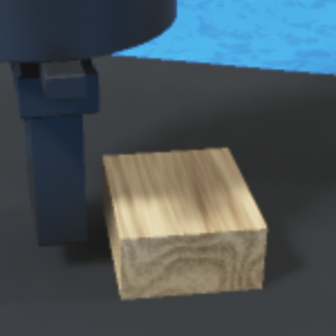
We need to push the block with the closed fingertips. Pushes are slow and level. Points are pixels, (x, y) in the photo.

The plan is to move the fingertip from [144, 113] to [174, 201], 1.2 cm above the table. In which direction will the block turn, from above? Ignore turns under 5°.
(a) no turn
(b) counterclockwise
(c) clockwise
a
